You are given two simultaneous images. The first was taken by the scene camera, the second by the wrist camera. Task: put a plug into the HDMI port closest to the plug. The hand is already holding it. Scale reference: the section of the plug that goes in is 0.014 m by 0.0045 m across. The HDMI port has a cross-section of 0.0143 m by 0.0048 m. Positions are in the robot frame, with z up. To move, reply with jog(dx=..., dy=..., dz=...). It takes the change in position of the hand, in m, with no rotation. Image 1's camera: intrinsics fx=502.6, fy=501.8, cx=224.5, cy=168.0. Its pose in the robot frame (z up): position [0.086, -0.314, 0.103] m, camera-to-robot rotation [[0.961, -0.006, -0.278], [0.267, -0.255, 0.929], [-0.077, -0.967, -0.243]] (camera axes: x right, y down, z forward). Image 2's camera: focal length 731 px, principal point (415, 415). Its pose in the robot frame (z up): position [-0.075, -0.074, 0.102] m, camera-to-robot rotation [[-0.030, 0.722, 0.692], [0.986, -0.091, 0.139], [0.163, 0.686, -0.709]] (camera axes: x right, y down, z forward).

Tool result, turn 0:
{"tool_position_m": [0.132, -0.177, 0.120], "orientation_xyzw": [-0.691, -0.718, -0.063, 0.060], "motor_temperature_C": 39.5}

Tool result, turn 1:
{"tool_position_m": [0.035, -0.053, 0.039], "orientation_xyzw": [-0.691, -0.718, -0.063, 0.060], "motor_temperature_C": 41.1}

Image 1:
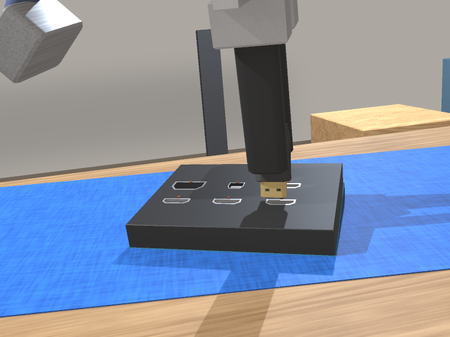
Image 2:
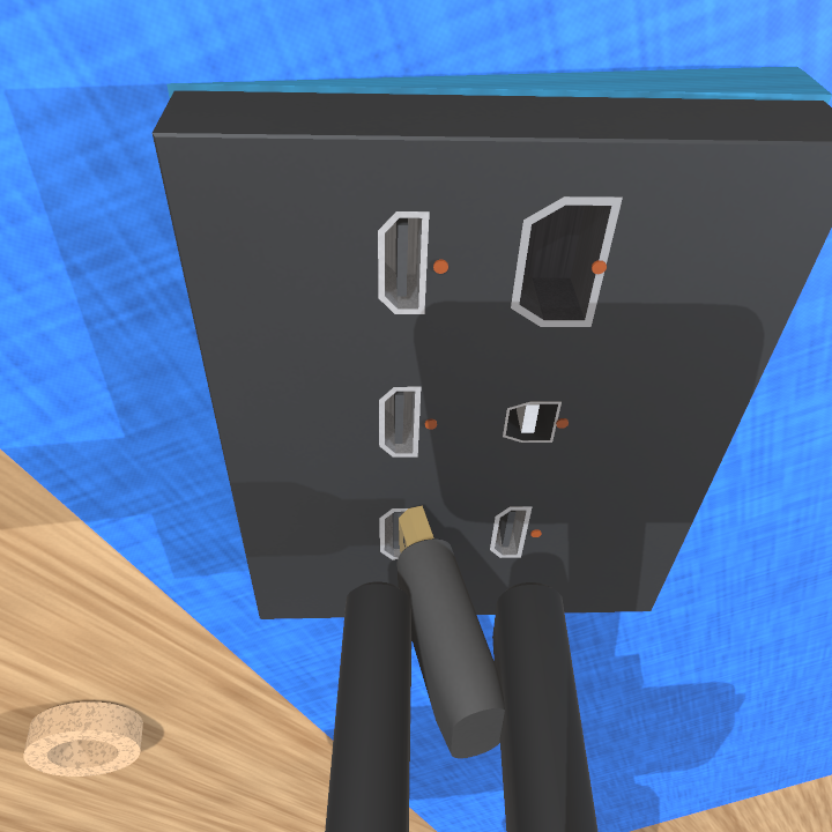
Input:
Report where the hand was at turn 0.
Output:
[0.132, -0.177, 0.120]
